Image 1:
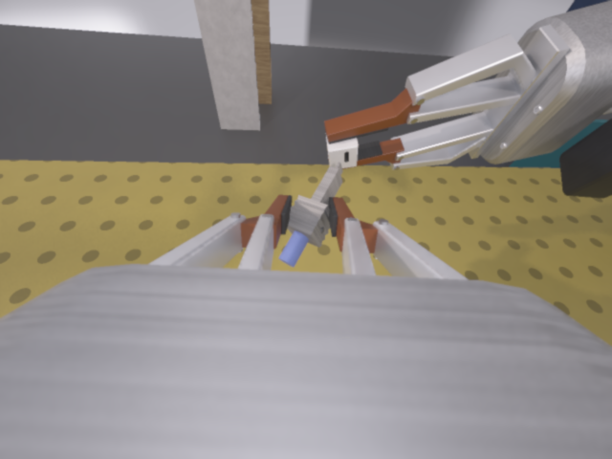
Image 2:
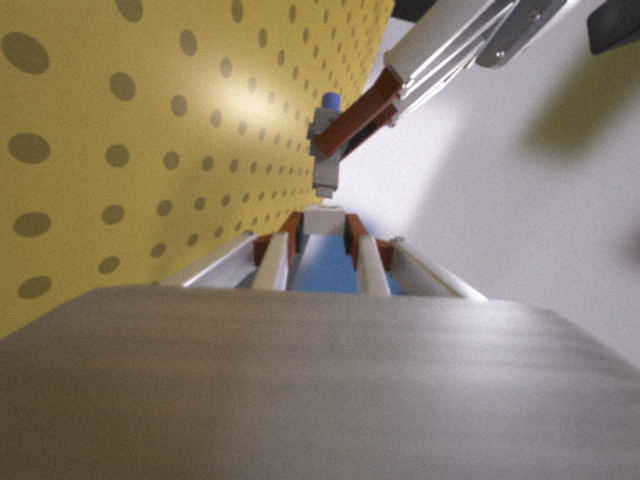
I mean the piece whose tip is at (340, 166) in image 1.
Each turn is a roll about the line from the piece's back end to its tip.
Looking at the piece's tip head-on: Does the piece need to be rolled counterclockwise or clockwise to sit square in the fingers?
counterclockwise
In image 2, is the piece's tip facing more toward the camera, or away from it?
toward
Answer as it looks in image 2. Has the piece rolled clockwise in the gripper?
yes
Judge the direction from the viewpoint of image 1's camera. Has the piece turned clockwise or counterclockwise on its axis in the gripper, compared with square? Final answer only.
counterclockwise
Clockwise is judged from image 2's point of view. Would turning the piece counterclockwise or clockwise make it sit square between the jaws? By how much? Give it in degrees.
counterclockwise, 19.1°
